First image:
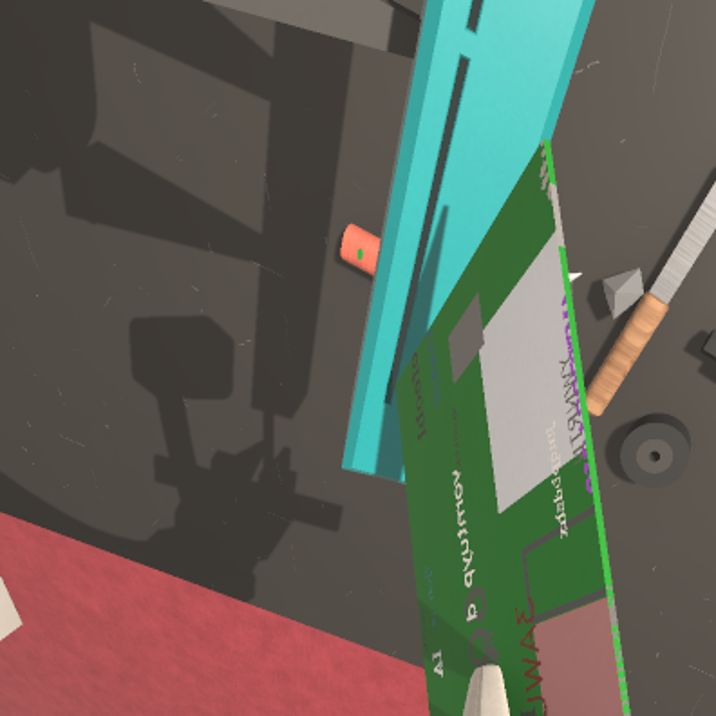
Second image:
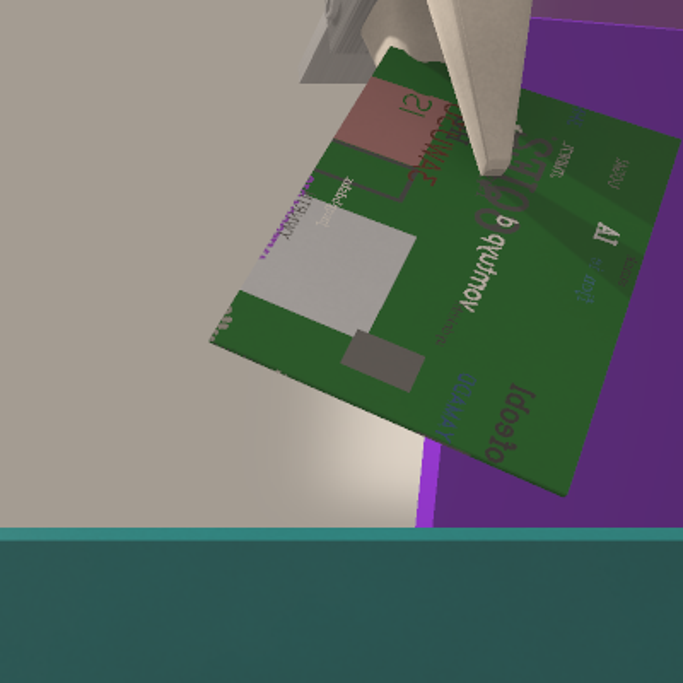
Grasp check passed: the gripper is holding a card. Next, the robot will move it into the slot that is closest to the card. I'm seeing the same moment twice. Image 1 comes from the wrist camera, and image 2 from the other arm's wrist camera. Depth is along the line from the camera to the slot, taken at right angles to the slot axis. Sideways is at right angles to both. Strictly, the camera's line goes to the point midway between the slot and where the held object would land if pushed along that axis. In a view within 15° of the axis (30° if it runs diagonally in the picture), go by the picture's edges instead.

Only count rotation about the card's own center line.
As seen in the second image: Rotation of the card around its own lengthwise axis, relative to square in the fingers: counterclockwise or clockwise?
counterclockwise
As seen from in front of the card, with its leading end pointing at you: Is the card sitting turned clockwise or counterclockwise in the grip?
counterclockwise
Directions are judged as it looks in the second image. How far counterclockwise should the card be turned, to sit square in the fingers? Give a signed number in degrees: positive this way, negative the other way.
-9
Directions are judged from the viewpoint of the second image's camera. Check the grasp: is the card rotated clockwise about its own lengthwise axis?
no
